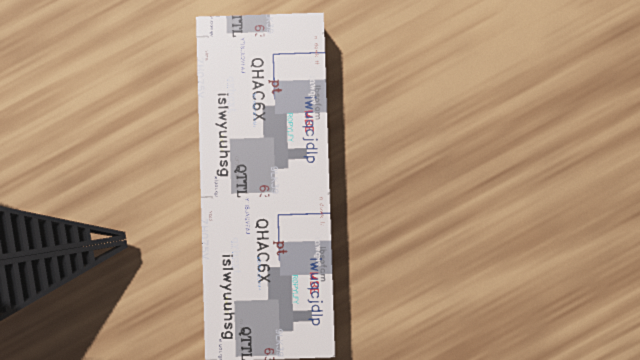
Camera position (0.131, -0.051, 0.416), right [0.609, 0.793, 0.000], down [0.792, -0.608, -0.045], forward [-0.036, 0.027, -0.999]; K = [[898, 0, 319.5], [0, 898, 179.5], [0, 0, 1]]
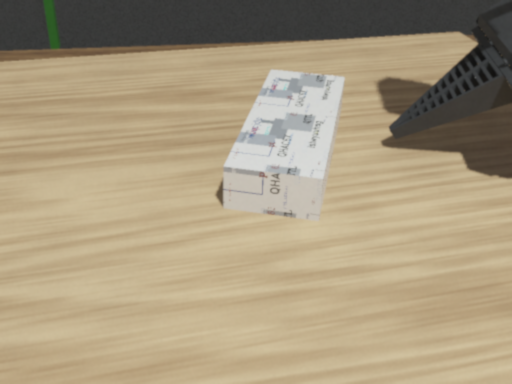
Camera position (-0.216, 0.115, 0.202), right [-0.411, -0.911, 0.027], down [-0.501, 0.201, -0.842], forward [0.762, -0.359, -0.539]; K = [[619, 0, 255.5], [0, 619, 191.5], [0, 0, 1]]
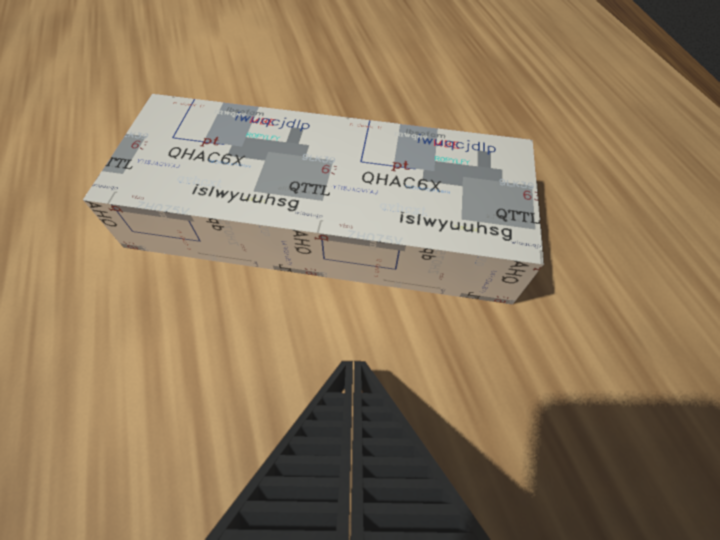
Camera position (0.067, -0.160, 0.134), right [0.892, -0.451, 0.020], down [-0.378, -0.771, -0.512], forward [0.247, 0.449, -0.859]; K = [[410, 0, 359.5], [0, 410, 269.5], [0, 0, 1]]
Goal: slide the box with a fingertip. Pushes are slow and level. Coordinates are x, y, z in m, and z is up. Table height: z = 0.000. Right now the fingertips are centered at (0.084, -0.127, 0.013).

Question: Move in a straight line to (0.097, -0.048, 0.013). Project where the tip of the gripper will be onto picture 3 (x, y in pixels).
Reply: (294, 178)

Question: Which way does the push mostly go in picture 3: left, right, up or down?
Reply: up

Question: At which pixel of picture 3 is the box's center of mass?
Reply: (324, 194)

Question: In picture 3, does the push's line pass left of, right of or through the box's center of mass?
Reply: Left of it

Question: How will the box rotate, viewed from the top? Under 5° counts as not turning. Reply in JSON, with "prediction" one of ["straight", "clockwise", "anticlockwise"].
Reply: {"prediction": "clockwise"}

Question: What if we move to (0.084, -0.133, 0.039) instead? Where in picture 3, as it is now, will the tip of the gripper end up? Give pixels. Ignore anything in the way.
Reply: (365, 361)
